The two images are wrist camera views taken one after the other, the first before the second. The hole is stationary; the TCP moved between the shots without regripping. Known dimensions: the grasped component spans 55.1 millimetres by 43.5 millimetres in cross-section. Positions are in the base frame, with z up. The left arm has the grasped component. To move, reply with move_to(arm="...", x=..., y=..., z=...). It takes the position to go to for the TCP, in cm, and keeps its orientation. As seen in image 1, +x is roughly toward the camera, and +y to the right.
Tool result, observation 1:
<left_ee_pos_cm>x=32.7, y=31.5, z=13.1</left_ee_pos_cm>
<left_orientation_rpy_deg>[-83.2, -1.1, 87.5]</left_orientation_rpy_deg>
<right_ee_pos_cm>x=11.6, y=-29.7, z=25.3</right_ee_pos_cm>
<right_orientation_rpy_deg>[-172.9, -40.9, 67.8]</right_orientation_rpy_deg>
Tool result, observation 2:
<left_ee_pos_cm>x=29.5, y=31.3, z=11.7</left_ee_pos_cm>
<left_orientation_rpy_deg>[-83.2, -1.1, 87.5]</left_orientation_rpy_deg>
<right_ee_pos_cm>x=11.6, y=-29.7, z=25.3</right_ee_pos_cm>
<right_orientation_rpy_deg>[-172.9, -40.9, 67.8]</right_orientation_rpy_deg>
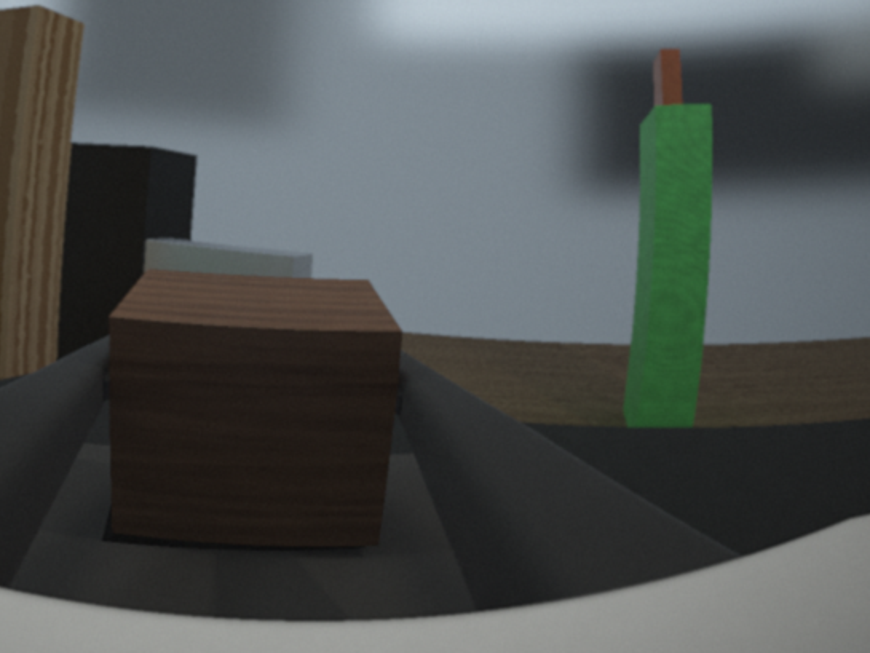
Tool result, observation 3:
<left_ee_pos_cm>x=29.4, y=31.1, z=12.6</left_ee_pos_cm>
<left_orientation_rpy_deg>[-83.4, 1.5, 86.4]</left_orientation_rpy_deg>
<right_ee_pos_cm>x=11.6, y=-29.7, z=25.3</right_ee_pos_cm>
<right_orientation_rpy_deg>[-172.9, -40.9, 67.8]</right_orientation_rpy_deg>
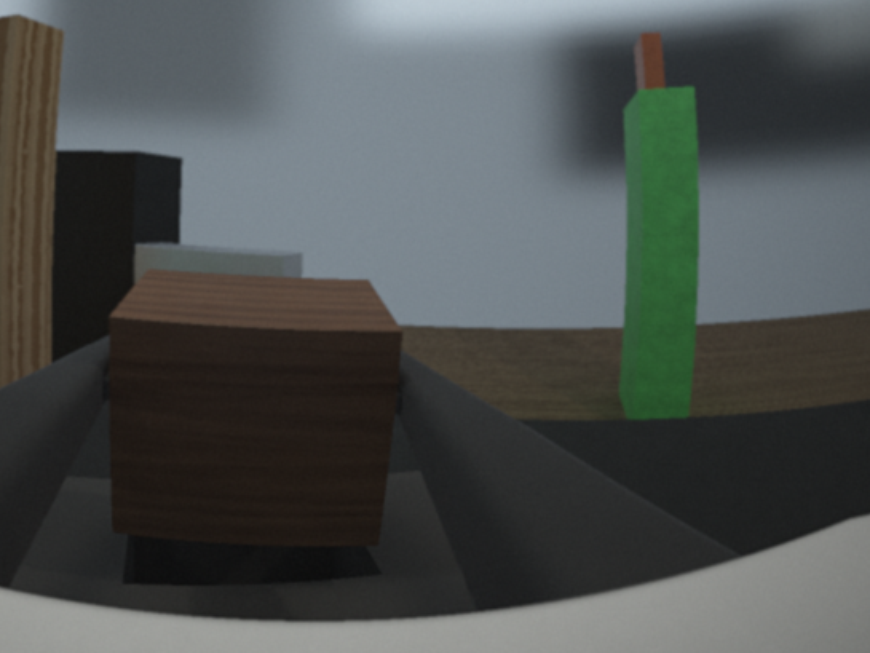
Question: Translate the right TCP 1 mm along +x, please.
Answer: move_to(arm="right", x=11.7, y=-29.7, z=25.3)
